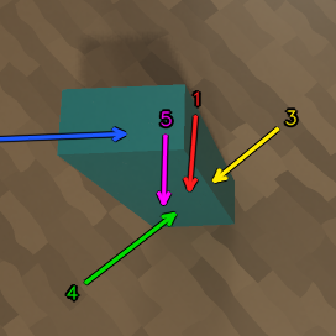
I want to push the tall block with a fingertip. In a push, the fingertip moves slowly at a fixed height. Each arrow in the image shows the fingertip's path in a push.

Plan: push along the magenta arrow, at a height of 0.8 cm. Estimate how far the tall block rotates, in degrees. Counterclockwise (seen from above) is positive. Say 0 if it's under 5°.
44
